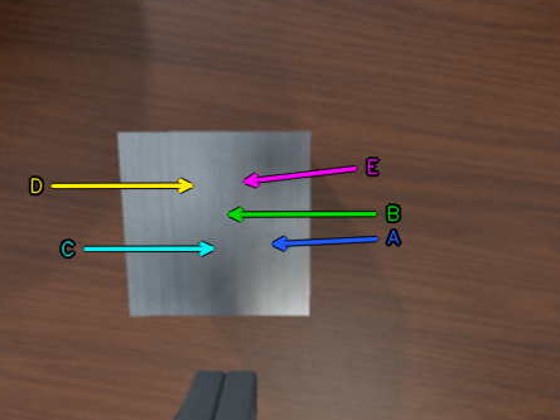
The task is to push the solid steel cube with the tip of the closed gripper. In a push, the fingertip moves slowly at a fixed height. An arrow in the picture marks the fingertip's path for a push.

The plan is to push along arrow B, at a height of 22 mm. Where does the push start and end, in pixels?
From [374, 213] to [230, 214]

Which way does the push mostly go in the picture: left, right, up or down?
left

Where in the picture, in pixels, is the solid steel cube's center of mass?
[228, 214]

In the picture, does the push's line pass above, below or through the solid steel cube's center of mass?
Through it

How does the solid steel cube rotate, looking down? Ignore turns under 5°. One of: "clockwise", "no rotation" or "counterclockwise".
no rotation
